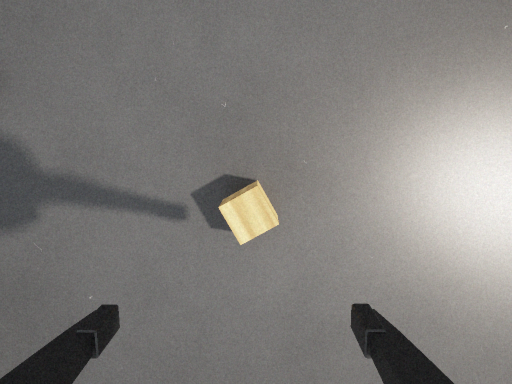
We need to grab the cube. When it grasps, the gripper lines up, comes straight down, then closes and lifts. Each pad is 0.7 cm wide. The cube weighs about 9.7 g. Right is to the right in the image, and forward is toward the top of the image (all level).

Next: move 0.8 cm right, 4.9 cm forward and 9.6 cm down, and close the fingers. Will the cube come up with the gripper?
No.

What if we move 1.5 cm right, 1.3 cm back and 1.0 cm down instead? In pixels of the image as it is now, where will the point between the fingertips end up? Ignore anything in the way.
[275, 333]

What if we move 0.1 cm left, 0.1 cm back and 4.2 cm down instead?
[239, 273]

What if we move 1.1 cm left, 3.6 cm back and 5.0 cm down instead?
[221, 333]

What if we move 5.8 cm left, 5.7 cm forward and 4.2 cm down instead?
[113, 150]

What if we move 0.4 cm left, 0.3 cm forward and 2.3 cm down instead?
[228, 280]

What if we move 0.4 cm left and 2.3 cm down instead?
[228, 287]
